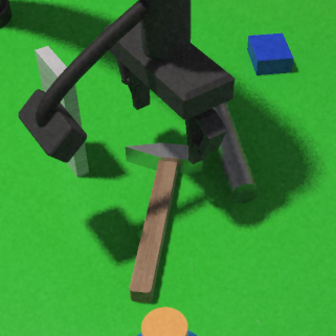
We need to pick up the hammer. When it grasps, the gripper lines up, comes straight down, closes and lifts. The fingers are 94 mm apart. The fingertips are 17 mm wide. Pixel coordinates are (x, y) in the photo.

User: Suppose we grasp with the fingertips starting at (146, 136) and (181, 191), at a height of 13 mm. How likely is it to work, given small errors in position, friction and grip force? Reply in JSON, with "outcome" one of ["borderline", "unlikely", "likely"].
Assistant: {"outcome": "borderline"}
